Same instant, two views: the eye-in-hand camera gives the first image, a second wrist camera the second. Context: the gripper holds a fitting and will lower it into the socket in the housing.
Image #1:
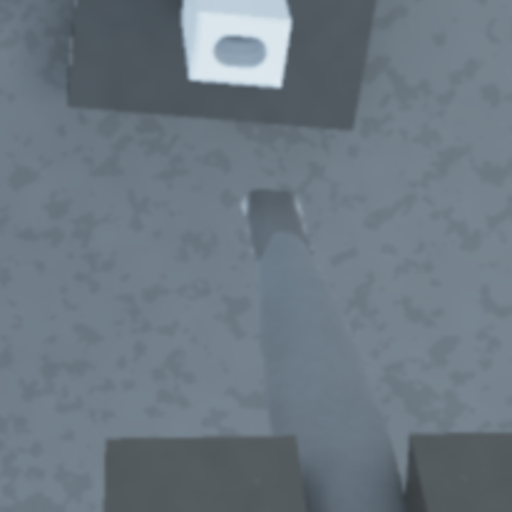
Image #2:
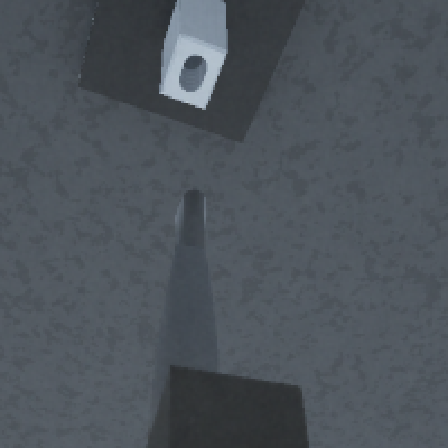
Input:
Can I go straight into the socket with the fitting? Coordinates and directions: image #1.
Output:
Yes. It's lined up and straight, so push it straight in.
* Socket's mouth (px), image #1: (240, 51)
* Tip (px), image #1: (270, 203)
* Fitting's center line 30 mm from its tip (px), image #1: (328, 427)
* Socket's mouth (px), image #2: (193, 73)
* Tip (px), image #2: (191, 205)
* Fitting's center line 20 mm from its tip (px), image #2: (186, 336)
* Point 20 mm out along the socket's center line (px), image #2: (191, 156)
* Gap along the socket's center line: 29.6 mm
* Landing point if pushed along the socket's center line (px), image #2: (192, 74)
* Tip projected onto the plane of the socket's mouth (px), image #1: (240, 51)
